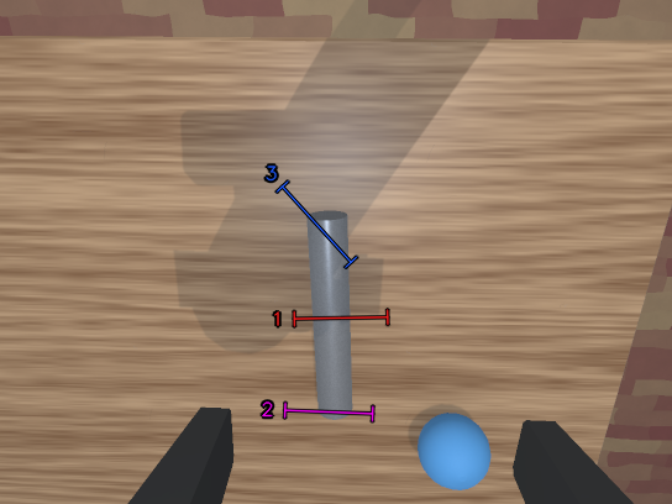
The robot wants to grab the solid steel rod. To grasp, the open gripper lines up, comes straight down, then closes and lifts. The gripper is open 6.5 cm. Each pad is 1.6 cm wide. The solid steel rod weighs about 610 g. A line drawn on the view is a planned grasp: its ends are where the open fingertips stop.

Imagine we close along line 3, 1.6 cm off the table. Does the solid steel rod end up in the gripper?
No
